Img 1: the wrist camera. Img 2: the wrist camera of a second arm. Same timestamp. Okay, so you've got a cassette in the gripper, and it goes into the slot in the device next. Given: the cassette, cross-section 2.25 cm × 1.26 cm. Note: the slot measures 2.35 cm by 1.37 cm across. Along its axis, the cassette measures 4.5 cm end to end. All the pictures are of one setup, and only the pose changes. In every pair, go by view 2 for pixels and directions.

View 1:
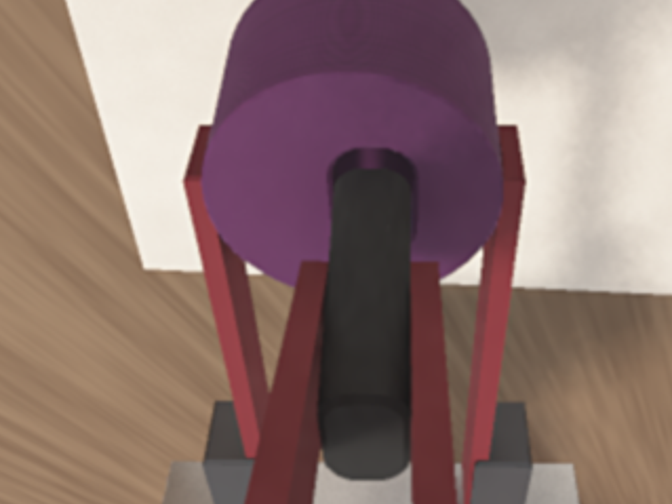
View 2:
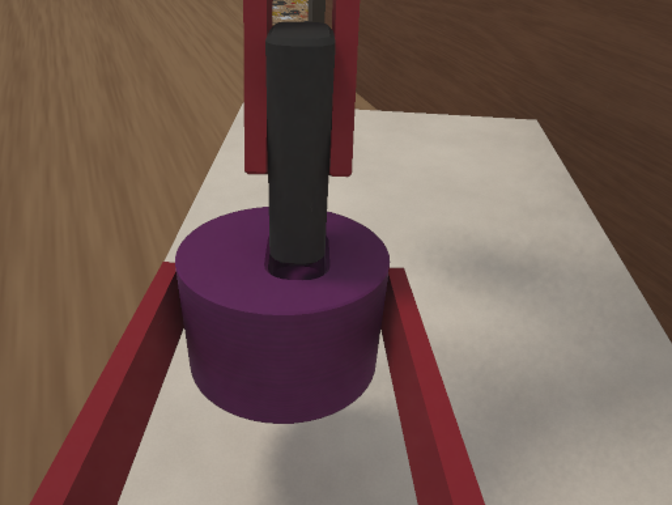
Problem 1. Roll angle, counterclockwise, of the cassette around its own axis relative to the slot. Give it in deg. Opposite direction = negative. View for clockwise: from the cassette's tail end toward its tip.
0

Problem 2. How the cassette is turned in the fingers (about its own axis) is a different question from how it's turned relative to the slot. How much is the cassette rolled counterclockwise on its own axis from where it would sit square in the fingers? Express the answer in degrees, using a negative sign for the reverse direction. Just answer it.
0

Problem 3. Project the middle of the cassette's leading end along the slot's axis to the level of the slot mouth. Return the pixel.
[297, 251]

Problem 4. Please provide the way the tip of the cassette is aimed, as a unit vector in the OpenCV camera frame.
[-0.02, 0.81, 0.59]

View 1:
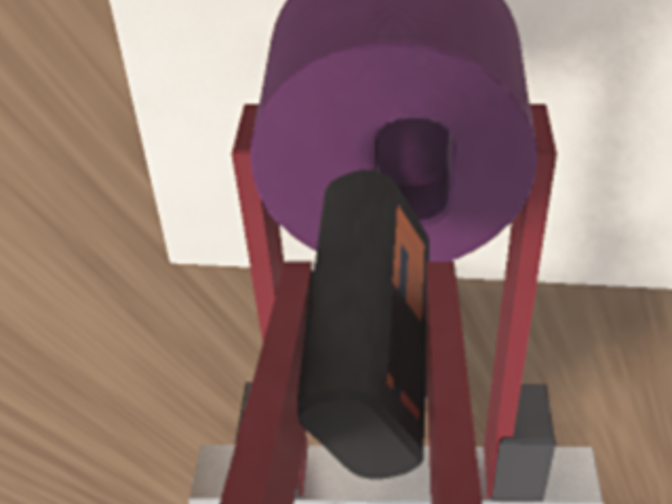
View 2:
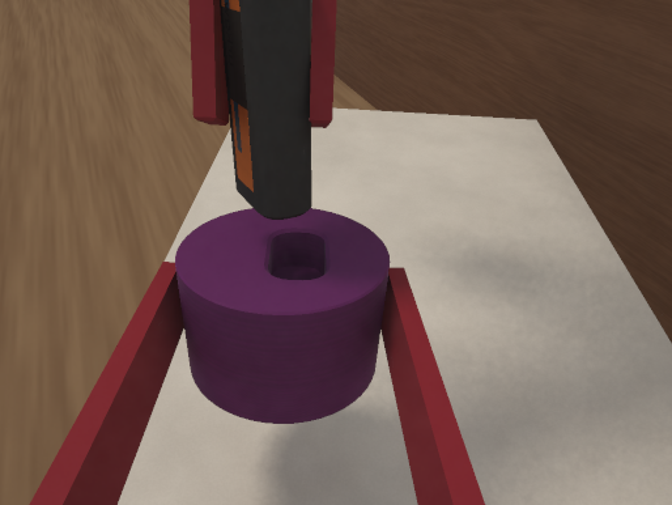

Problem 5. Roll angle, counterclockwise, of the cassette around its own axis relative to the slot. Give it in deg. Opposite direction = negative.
26

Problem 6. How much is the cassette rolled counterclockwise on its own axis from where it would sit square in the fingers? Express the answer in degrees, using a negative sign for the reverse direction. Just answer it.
26

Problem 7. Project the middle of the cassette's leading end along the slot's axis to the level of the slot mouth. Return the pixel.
[273, 248]

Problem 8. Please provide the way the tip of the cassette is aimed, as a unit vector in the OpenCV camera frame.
[0.01, 0.81, 0.59]

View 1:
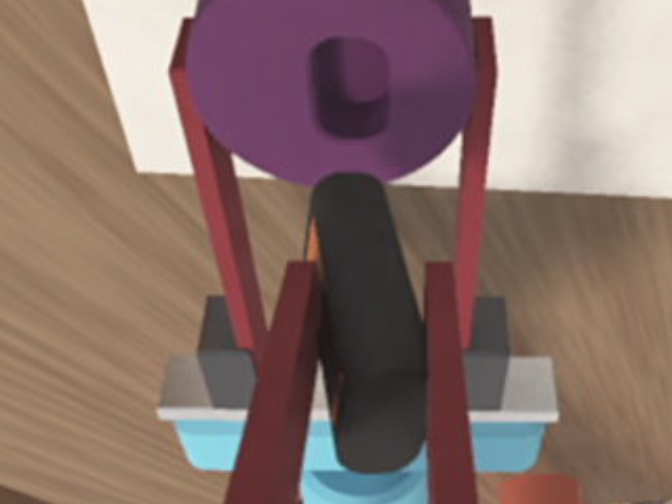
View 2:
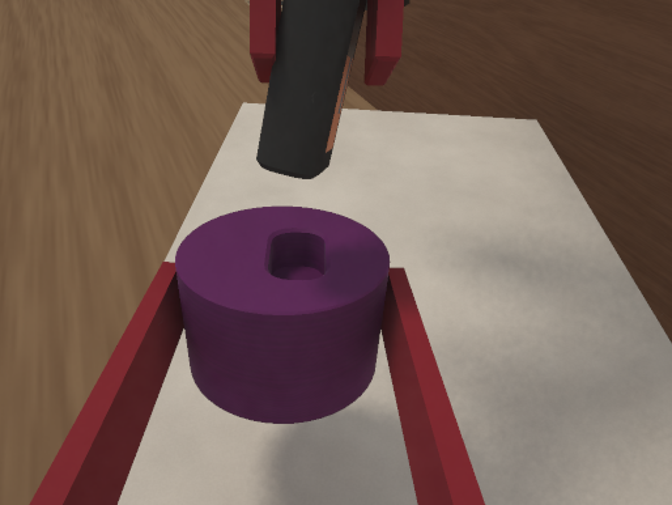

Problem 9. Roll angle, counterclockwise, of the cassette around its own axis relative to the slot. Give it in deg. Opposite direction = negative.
-12

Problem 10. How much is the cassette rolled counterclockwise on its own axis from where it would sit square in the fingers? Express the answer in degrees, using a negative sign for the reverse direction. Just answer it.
-11

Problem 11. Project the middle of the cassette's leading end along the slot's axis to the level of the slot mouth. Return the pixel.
[292, 267]

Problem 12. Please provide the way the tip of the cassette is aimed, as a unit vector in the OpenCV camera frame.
[-0.21, 0.88, 0.42]

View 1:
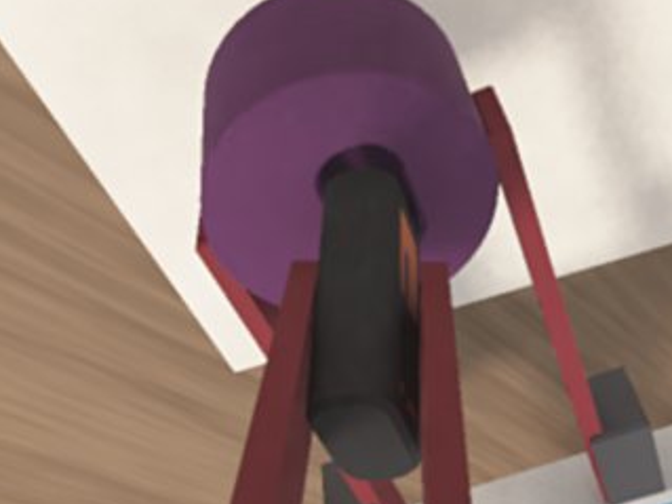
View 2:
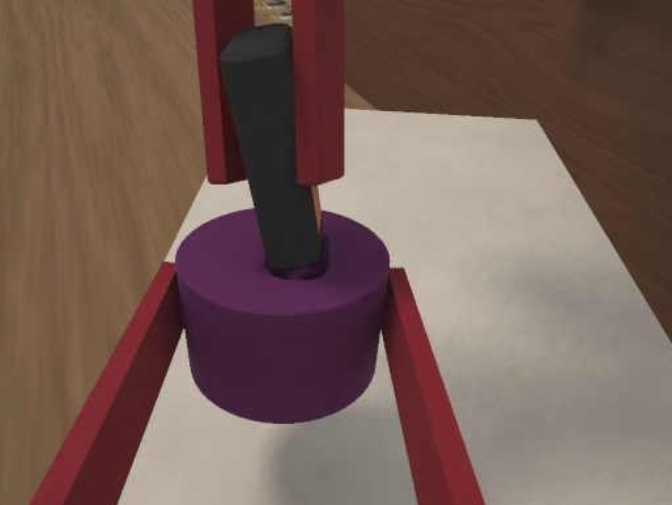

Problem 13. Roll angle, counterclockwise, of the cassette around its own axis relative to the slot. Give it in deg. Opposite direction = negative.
-4

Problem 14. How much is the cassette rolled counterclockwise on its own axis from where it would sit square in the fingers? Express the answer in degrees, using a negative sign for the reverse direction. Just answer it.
15

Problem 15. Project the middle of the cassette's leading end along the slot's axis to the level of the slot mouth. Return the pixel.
[296, 252]

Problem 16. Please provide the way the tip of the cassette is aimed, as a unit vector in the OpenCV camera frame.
[0.15, 0.76, 0.63]

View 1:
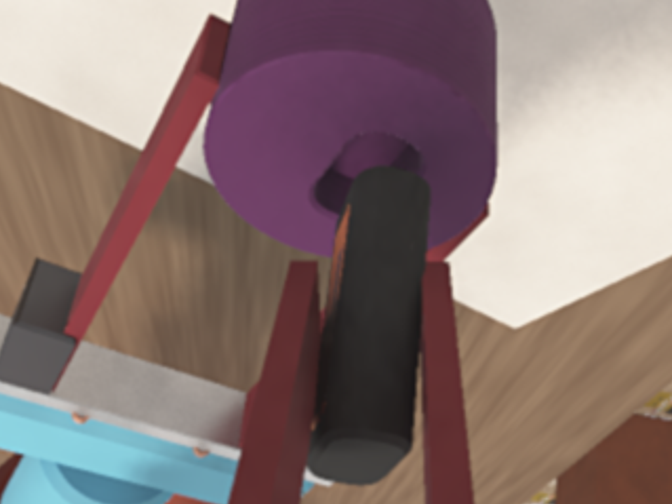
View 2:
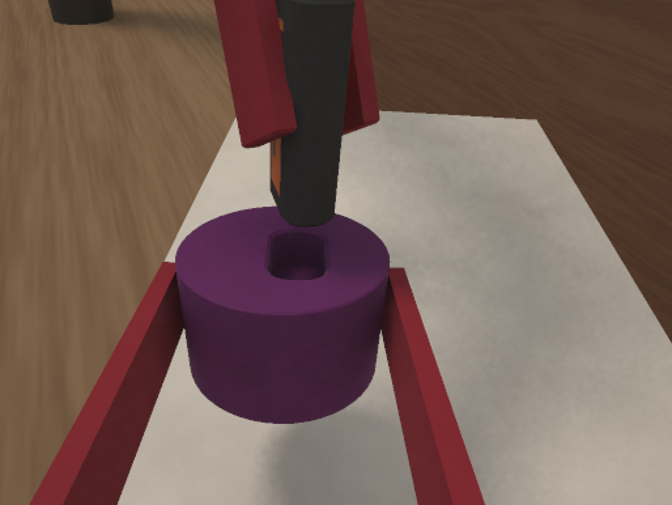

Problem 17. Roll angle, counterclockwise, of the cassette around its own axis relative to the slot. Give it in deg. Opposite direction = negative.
15

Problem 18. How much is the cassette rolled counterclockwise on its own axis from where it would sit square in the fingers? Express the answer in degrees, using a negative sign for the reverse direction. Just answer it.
-17

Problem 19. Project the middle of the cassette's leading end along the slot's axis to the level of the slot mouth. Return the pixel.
[300, 239]

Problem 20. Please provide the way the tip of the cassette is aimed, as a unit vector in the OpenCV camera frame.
[-0.05, 0.76, 0.65]

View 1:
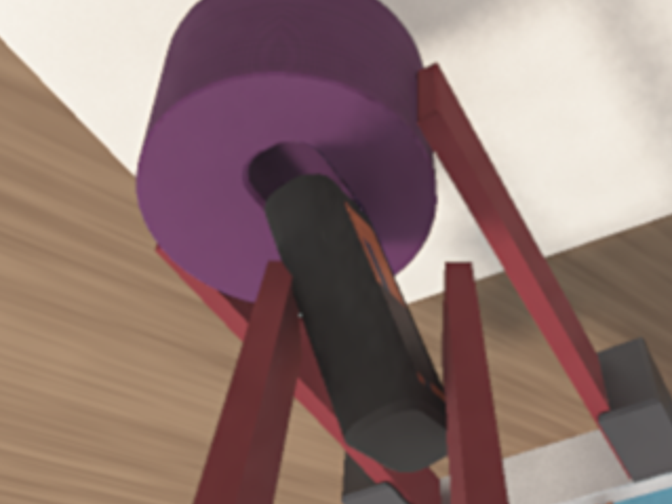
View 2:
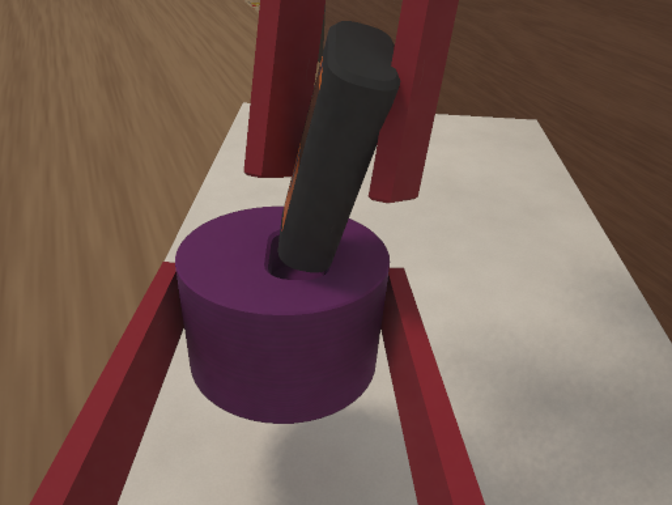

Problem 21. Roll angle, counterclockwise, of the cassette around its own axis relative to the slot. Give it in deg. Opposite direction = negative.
0

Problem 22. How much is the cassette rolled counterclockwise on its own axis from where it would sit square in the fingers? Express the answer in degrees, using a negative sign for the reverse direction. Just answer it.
27

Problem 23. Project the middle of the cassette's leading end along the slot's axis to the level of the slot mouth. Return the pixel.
[304, 254]

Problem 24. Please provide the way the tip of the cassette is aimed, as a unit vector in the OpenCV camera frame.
[-0.22, 0.61, 0.76]
